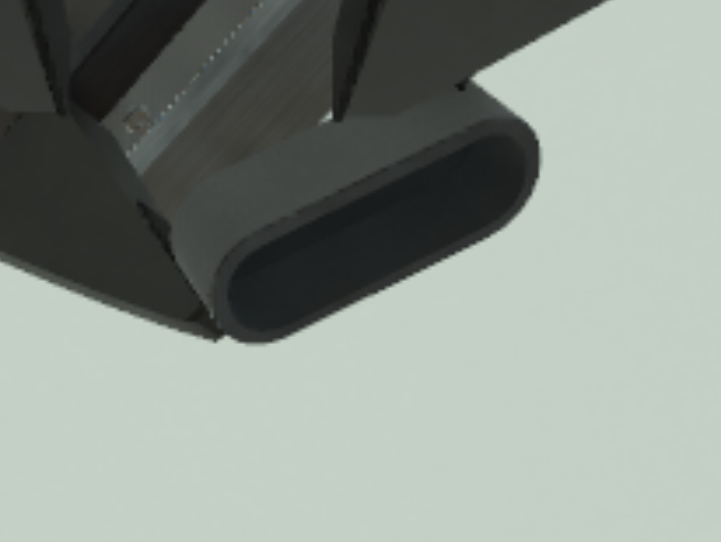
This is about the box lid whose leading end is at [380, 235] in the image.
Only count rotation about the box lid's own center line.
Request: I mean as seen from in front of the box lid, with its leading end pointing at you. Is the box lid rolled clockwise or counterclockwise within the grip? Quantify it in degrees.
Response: clockwise, 27°
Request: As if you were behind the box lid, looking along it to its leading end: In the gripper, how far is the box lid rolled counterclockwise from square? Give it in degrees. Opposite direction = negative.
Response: +27
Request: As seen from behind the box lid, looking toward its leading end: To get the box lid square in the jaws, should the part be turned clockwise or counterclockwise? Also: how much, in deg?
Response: clockwise, 27°
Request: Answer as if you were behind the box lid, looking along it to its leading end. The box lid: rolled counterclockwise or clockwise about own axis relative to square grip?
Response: counterclockwise
